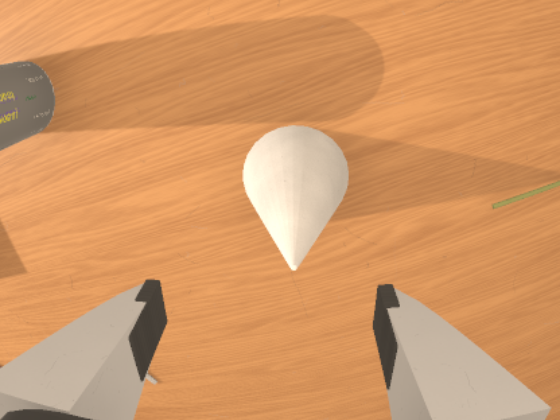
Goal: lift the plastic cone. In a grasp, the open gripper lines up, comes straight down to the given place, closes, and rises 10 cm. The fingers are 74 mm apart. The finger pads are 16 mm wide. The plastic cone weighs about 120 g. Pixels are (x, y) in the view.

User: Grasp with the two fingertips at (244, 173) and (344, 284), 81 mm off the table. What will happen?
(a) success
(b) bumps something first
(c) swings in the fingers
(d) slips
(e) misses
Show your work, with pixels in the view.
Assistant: Way in: clear.
The fingers overlap it by 28 mm from their tips.
Width at the pads: 18 mm
Once gripped, the pads press on it about 15° from head-on.
Weight: about 120 g
Center of mass: (295, 193), 1 mm horizontally from the middle of where it's gripped
The pads can hold that.
Answer: a
